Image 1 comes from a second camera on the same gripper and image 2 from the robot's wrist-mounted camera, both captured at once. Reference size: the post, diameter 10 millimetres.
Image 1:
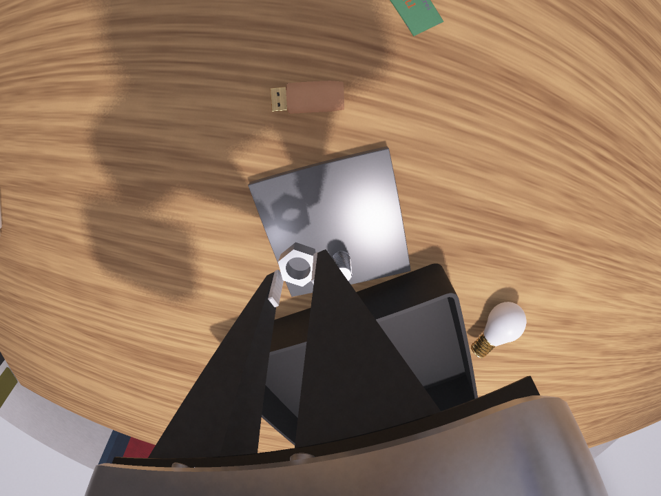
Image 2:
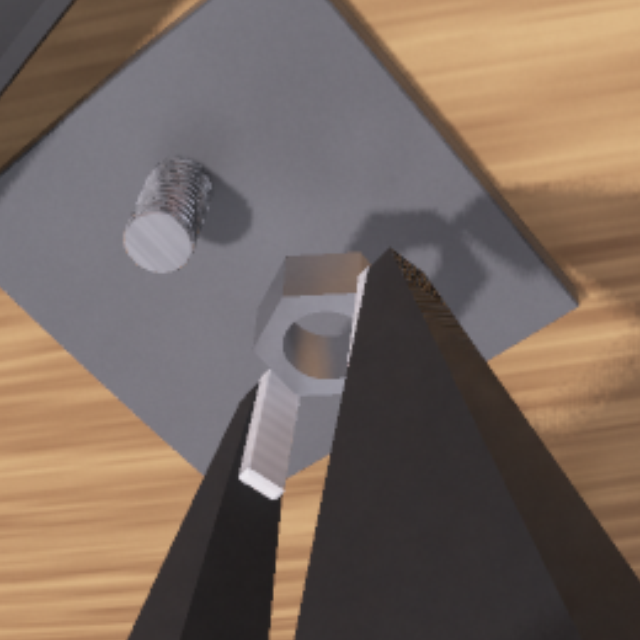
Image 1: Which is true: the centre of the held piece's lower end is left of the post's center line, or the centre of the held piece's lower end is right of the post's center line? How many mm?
Left, 20.6 mm
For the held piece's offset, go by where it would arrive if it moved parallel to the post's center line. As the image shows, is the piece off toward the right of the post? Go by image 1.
No
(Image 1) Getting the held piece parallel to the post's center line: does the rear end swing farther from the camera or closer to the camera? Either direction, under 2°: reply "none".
Farther
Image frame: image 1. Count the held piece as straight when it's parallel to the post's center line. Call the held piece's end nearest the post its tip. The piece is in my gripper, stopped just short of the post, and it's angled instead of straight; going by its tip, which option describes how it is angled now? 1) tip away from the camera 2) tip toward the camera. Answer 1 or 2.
1
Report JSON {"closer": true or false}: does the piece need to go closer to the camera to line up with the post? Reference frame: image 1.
{"closer": false}
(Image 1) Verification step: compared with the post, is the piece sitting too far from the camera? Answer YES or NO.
NO
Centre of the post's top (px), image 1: (342, 275)
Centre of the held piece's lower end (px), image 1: (299, 260)
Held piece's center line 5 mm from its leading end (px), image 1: (298, 265)
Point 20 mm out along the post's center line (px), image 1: (343, 300)
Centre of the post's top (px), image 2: (157, 244)
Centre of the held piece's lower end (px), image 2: (329, 303)
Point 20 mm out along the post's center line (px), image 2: (124, 329)
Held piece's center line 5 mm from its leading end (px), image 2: (328, 328)
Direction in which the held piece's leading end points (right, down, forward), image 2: [-0.05, -0.60, 0.80]
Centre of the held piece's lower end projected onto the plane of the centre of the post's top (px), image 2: (332, 273)
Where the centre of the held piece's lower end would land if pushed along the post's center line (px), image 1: (301, 252)
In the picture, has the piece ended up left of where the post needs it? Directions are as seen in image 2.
No
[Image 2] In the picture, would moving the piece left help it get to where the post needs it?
Yes
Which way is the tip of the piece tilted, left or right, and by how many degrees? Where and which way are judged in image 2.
Left, 4 degrees
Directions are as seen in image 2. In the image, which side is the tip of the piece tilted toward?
Left
